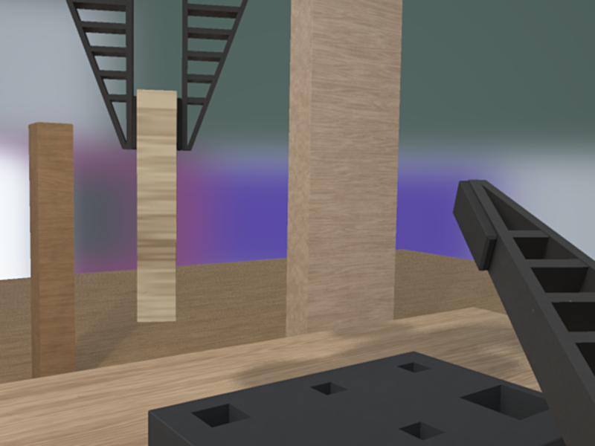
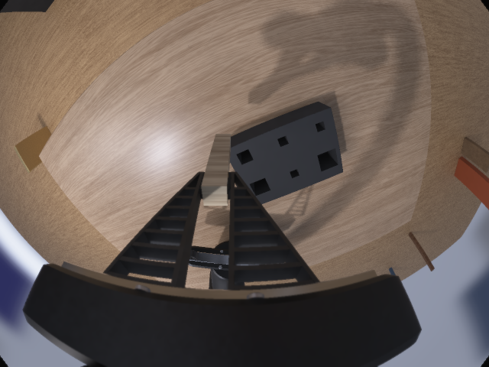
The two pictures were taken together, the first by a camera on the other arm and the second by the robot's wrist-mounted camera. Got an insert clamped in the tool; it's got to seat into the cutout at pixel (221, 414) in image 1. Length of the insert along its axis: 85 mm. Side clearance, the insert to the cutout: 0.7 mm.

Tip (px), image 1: (157, 317)
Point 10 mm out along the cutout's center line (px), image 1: (221, 386)
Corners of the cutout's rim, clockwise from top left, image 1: (190, 412), (229, 403), (251, 417), (211, 427)
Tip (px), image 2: (223, 140)
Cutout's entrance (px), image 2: (244, 157)
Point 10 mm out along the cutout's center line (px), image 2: (245, 161)
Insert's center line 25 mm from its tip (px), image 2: (221, 151)
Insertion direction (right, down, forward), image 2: [-0.04, -0.56, 0.82]
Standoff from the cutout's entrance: 0.027 m
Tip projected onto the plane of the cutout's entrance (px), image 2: (224, 131)
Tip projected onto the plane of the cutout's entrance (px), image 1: (157, 387)
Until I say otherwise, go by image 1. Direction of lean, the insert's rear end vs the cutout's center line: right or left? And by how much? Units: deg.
0 deg
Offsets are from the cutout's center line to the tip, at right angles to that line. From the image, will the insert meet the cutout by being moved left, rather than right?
No
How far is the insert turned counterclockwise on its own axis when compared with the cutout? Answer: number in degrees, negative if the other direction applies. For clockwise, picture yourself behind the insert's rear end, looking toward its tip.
-26
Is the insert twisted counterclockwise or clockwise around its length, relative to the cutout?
Clockwise
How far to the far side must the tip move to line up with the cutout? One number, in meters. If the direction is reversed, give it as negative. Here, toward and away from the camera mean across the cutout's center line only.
-0.031
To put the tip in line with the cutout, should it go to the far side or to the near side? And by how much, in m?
0.031 m to the near side
